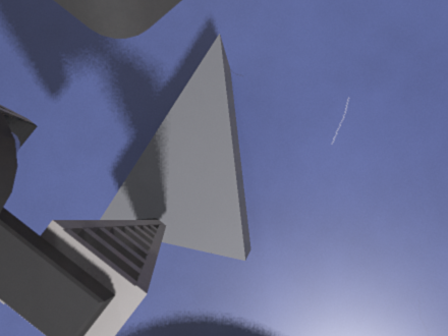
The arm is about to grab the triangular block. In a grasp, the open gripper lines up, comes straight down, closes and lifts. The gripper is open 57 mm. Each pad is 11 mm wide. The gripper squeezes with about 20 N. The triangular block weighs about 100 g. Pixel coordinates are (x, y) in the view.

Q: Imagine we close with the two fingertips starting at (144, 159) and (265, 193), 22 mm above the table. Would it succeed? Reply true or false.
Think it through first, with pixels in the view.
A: Way in: clear.
The fingers overlap it by 21 mm from their tips.
Width at the pads: 43 mm
Once gripped, the pads press on it about 20° from head-on.
Weight: about 100 g
Center of mass: (196, 176), 1 mm horizontally from the middle of where it's gripped
The pads can hold that.
Answer: true
